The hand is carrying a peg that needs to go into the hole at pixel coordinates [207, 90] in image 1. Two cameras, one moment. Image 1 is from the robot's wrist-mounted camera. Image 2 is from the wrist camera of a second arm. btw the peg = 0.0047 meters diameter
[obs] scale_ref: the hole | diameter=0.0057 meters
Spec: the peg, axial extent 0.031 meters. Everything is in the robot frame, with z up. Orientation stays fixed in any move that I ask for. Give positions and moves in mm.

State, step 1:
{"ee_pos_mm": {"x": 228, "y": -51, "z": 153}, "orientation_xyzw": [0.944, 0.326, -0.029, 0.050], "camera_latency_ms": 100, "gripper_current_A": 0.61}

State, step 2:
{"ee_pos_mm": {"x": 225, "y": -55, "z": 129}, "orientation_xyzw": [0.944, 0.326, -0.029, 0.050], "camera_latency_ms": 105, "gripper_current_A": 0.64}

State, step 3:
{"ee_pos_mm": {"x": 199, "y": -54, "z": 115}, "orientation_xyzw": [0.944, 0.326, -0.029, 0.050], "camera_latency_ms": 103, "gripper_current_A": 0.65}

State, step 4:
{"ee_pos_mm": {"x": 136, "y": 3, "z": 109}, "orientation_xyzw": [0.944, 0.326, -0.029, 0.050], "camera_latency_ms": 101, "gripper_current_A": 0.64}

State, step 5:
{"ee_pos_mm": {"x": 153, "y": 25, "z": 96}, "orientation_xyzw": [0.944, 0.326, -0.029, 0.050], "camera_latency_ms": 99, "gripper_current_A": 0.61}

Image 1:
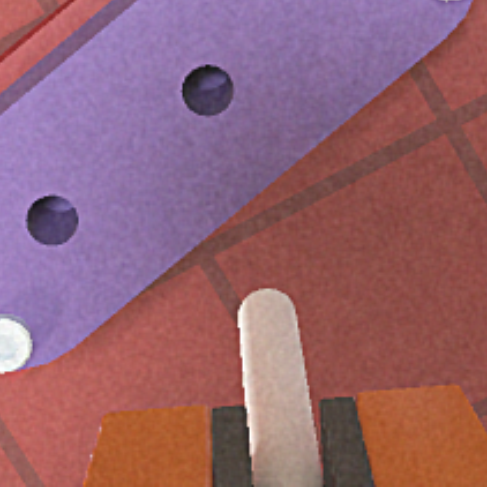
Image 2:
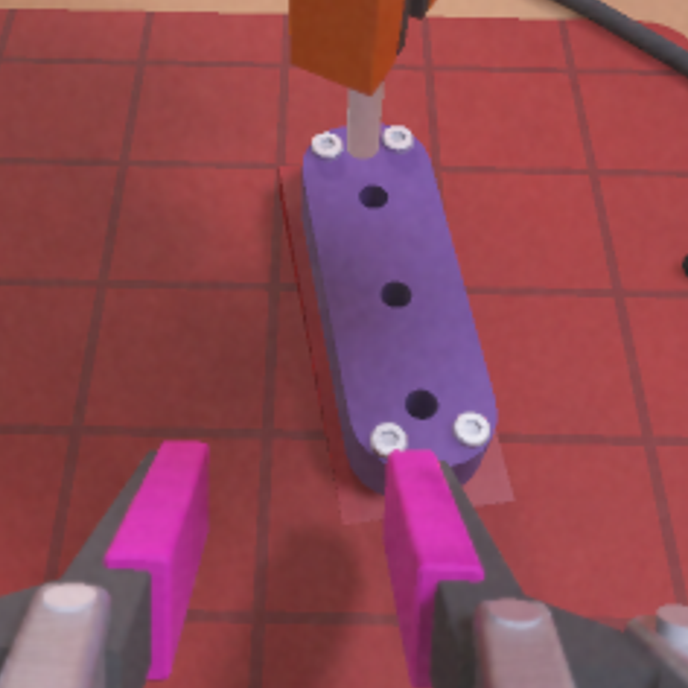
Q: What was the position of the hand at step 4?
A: {"x": 136, "y": 3, "z": 109}

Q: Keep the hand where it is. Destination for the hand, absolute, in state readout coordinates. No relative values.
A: {"x": 153, "y": 25, "z": 96}
